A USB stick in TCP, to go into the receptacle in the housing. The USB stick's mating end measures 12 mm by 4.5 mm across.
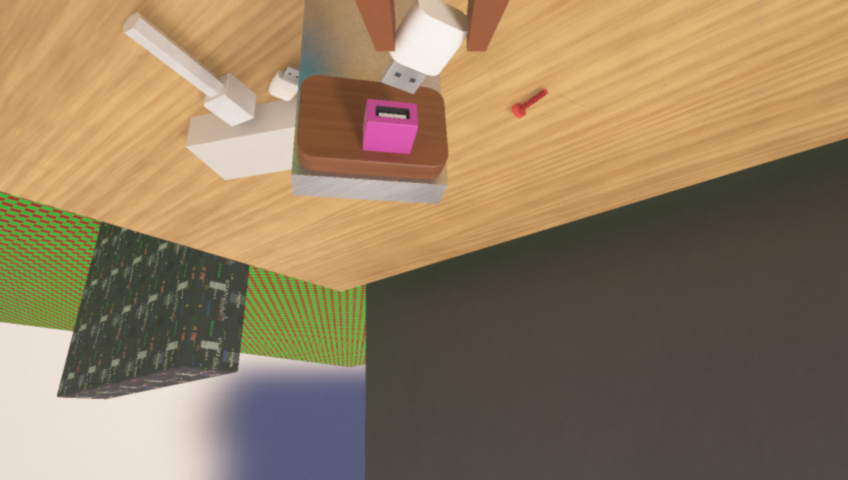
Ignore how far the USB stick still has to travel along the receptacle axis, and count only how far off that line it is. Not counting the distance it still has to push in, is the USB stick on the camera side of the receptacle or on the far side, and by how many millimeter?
On the far side, 2.9 mm.
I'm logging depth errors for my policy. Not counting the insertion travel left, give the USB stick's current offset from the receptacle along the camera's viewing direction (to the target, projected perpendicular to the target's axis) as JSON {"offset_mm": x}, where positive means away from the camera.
{"offset_mm": 2.9}
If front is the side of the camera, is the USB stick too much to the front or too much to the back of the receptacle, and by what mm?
Too much to the back, 2.9 mm.
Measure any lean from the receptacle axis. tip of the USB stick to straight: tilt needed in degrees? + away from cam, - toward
+3°
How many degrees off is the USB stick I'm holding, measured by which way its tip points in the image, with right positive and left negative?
-16°
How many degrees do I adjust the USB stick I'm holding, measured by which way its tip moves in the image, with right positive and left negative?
16°
